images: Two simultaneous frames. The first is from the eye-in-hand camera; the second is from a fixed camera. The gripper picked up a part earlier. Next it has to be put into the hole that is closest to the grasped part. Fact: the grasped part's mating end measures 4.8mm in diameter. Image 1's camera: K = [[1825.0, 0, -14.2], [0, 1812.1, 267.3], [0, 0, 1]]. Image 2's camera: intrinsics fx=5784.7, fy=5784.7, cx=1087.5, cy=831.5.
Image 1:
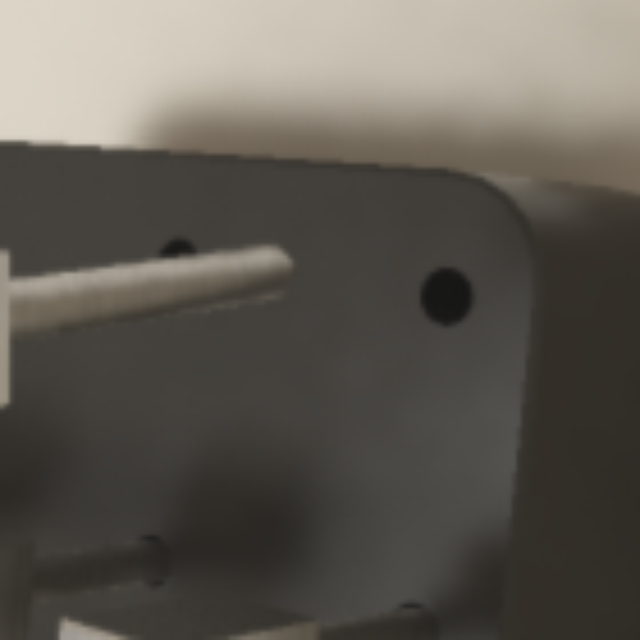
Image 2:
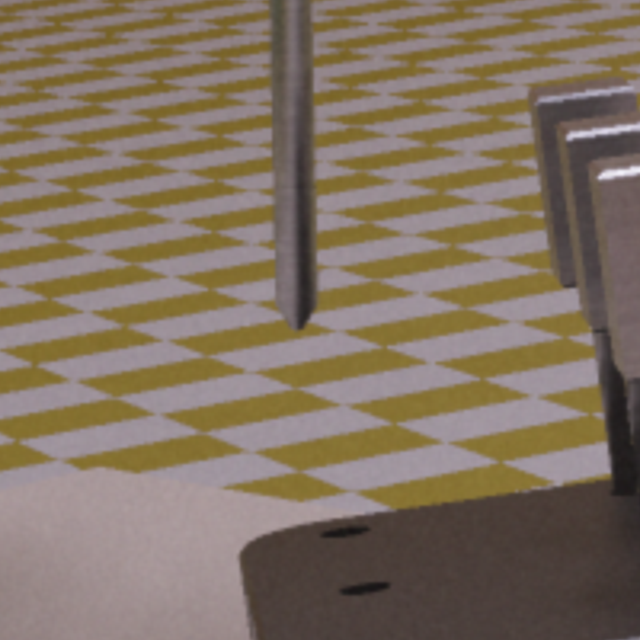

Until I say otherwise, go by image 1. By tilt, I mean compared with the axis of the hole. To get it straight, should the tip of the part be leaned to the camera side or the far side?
Lean it 4° to the far side.
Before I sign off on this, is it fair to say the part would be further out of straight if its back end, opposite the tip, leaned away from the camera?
Yes
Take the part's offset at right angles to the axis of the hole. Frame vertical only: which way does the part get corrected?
Toward the bottom
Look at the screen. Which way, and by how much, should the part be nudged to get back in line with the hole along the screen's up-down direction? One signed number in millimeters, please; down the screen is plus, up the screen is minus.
+2.2 mm
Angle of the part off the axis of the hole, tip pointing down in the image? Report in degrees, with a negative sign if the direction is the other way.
-7
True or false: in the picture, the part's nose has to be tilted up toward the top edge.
False
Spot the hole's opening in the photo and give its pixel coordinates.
(446, 296)
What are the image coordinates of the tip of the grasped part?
(290, 269)
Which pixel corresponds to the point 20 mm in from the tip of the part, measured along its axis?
(134, 292)
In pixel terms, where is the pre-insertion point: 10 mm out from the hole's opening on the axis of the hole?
(390, 295)
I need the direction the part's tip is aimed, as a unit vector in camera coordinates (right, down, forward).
[0.75, -0.10, 0.66]
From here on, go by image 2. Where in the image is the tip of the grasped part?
(297, 329)
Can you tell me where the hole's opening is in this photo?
(345, 532)
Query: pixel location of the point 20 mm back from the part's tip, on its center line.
(293, 154)
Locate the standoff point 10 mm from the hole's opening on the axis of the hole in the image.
(333, 446)
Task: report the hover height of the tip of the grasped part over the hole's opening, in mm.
24.2
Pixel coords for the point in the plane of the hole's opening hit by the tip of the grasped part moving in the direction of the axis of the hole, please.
(328, 537)
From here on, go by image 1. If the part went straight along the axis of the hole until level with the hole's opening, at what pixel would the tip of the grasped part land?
(434, 273)
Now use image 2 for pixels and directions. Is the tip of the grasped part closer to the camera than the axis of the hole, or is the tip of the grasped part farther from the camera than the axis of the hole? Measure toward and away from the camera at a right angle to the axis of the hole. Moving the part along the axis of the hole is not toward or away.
closer
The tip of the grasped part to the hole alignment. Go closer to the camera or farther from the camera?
farther
